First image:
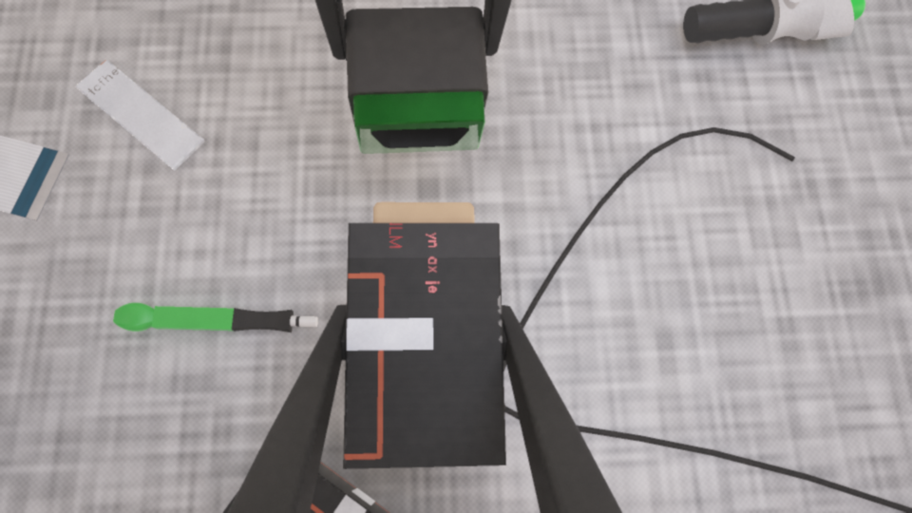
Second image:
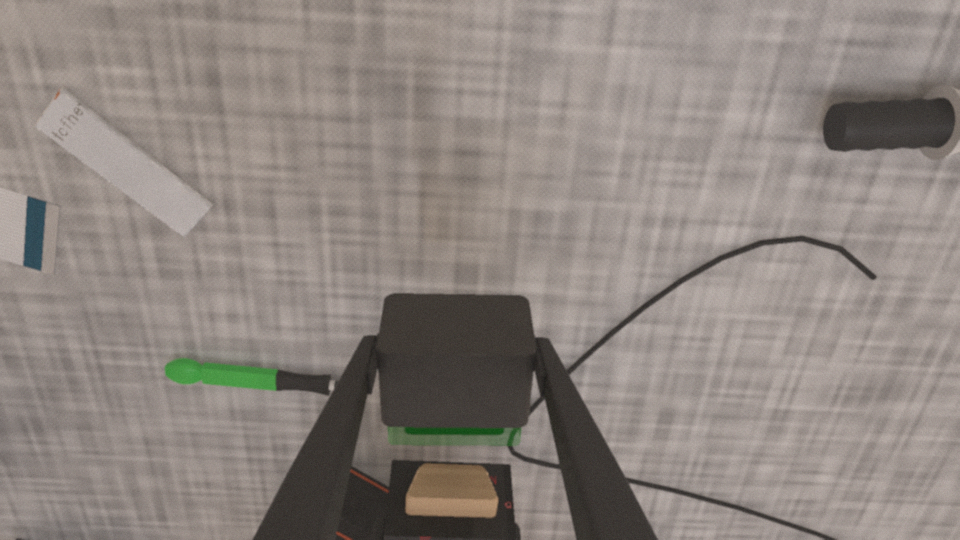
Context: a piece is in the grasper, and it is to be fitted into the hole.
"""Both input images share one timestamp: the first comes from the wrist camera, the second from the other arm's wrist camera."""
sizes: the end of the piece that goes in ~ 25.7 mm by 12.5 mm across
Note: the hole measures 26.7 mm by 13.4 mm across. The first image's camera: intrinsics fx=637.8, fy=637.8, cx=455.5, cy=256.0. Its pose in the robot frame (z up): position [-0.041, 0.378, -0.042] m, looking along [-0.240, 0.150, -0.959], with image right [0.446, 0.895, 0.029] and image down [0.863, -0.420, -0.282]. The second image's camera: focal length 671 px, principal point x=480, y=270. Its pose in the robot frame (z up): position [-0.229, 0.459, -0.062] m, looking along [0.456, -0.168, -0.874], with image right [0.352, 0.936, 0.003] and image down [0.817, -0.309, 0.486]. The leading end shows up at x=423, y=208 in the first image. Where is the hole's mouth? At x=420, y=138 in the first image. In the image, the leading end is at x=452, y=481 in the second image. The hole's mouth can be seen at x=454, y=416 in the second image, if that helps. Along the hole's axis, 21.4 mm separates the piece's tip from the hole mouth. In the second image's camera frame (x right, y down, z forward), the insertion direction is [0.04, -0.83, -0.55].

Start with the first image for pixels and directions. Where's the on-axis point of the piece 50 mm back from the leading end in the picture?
x=424, y=403

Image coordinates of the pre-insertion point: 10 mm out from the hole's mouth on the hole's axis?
x=422, y=172

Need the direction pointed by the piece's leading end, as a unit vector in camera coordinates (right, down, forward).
[-0.01, -0.98, 0.20]

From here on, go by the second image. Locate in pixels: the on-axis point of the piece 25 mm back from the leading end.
x=447, y=534

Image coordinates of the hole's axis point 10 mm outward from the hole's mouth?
x=454, y=441

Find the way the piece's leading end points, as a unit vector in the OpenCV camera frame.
[0.09, -0.83, -0.55]

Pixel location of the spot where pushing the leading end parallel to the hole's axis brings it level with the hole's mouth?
x=453, y=428

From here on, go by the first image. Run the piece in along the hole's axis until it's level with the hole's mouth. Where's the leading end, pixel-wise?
x=419, y=132

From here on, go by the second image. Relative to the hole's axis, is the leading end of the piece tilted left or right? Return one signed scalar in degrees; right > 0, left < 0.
3

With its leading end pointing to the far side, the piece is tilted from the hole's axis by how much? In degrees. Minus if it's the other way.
0

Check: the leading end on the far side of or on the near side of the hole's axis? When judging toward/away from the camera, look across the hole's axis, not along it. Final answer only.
near side

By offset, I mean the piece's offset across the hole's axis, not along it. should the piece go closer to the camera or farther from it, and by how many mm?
farther from the camera, 4 mm
